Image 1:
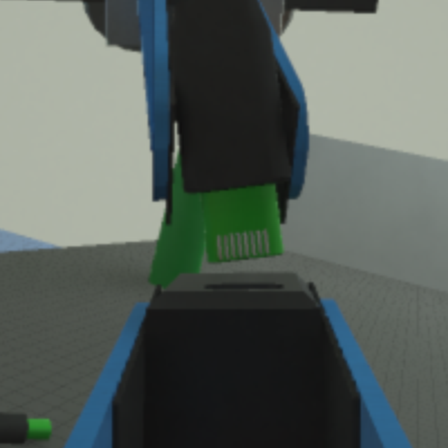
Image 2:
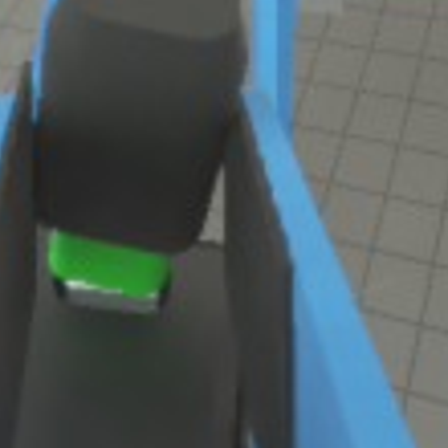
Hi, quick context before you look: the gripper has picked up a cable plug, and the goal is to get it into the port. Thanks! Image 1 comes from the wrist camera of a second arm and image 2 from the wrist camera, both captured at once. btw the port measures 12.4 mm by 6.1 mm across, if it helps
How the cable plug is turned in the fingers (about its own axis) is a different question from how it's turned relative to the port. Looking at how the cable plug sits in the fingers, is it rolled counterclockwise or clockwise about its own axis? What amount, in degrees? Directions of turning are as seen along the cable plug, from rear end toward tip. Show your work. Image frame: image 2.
Across its tip, its midline runs from [50, 249] to [164, 275]
Square in the fingers, that would run from [49, 261] to [165, 262]
So it's rolled about 12° clockwise
Final answer: Clockwise, 12°
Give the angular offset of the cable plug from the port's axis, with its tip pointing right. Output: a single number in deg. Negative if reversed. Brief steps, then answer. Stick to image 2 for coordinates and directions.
Tip at [107, 262]
30 mm back along its center line: [139, 82]
If it were straight, that would be at [100, 74]
The difference has a component of 38.0 px right
At about 11.58 px/mm, that's 38.0 / 11.58 = 3.3 mm
Its rear end leans asin(3.3 / 30) = 6° that way, so its tip points left
Final answer: -6
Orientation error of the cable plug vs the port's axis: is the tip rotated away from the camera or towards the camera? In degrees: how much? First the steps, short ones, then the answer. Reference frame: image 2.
If it were straight, the cable plug would be seen about 29° from end-on
It's seen about 28° from end-on
Its rear end leans 29 - 28 = 1° towards the camera, so its tip points away from the camera
Final answer: Away, 1°
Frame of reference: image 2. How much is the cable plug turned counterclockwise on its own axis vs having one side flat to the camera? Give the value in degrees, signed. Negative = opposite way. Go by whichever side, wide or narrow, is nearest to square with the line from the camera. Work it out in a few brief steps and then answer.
Across its tip, its midline runs from [50, 249] to [164, 275]
Square to the camera, that would run from [50, 251] to [164, 272]
So it's rolled about 2° clockwise
Final answer: -2
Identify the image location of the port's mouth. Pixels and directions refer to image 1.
[243, 286]
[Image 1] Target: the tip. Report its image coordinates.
[245, 258]
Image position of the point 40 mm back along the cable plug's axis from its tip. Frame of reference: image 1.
[217, 13]
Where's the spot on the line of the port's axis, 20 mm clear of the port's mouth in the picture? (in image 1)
[242, 155]
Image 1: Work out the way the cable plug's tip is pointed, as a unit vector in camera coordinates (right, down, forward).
[0.12, 0.97, -0.19]
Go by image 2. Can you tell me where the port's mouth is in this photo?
[112, 279]
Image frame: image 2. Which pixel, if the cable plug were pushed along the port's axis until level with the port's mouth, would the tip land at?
[108, 283]
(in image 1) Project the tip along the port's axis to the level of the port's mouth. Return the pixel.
[246, 286]
